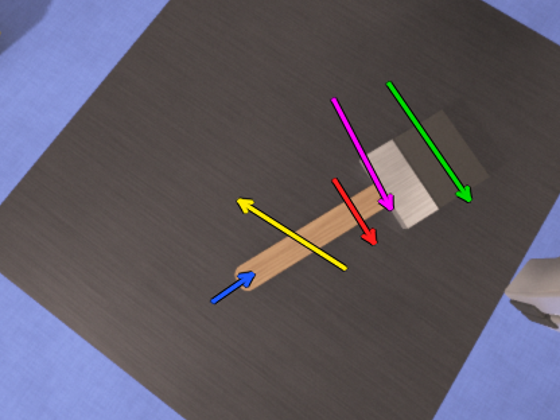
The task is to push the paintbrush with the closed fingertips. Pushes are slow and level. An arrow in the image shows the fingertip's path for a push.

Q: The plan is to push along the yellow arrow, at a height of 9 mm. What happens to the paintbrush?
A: It slides, and turns clockwise by about 30° (seen from above).

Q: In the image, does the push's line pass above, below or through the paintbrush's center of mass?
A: Below it

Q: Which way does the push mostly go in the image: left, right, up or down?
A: left

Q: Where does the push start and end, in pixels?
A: From (344, 268) to (239, 201)
